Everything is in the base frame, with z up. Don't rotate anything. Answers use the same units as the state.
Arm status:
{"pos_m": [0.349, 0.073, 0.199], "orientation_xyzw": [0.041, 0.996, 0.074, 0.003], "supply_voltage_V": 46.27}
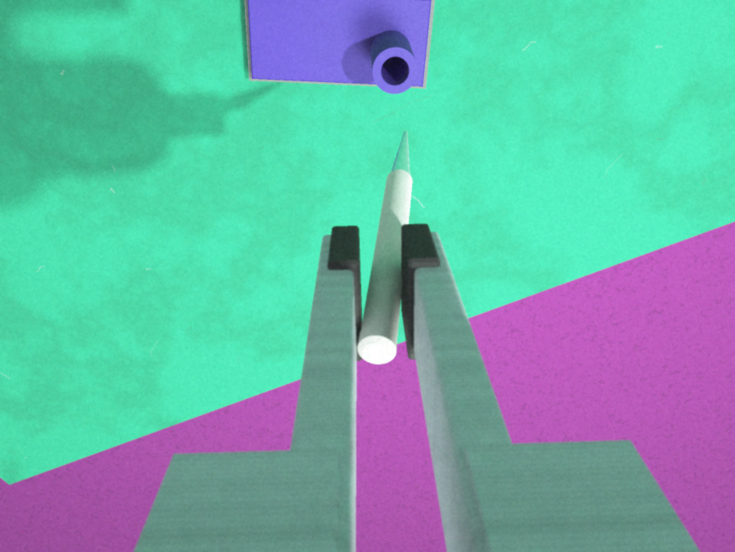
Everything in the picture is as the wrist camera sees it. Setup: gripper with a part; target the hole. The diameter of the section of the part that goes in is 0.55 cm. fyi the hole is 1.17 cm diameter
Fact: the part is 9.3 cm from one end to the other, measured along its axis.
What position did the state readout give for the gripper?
[0.349, 0.073, 0.199]
